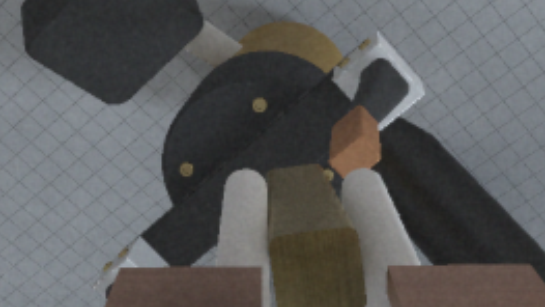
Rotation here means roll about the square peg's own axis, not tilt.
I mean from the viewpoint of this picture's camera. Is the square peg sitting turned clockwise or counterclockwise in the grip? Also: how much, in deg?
8° counterclockwise
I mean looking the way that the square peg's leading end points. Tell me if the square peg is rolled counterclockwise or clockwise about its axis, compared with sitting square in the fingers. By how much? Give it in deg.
8° counterclockwise
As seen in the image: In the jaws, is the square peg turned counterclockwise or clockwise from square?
counterclockwise
